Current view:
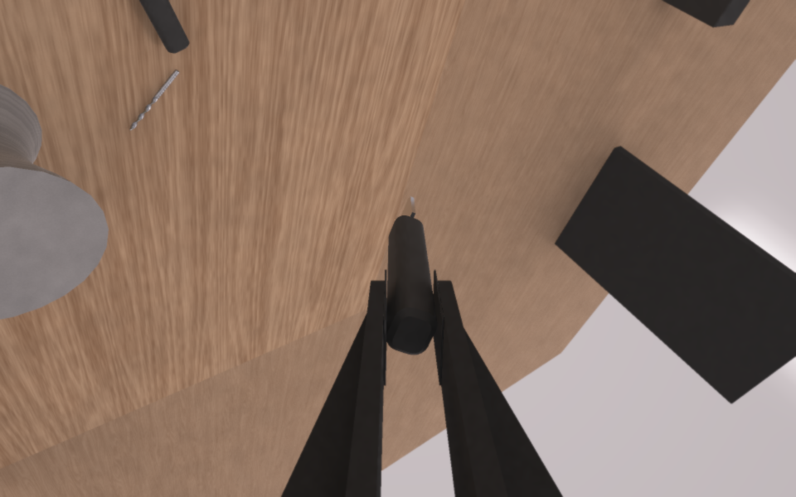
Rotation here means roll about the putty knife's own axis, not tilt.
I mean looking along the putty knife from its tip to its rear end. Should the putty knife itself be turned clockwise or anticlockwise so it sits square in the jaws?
clockwise
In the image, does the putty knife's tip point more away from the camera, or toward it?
away
